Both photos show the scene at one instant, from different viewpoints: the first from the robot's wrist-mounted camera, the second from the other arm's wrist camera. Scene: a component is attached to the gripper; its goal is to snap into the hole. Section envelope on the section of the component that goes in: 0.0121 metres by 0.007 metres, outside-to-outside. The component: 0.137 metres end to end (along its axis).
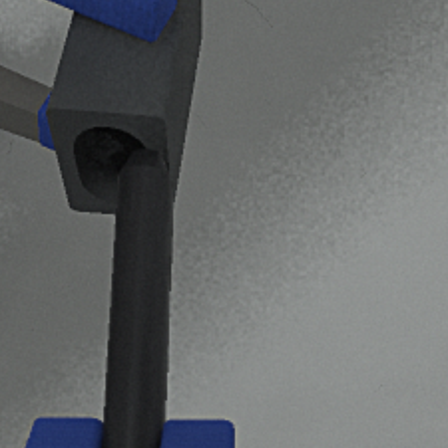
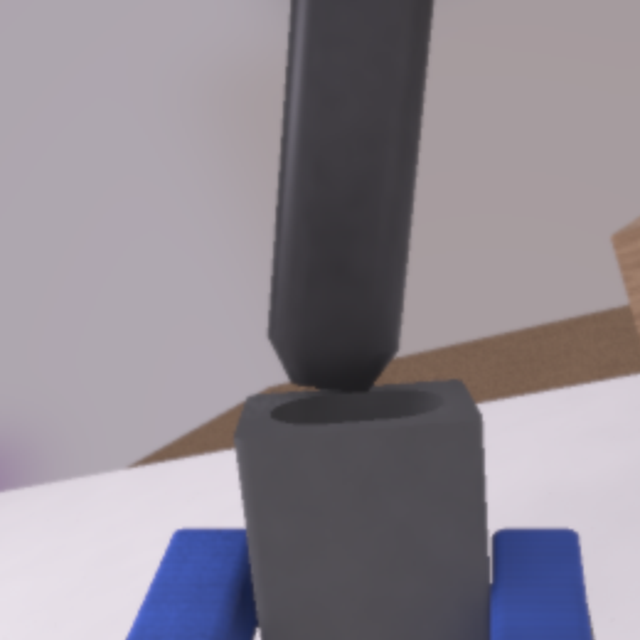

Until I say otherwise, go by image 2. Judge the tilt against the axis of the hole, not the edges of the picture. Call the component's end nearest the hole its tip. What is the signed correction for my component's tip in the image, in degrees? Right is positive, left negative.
10°

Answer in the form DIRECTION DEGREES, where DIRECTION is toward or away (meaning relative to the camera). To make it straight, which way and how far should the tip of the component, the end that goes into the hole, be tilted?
away 5

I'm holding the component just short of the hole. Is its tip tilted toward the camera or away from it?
Toward the camera.

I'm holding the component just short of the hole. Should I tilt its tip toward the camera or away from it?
Away from the camera.

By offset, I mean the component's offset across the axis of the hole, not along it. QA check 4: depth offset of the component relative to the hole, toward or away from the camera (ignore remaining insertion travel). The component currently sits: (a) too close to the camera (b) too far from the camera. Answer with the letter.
b

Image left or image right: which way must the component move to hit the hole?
Image right

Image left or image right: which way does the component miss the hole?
Image left
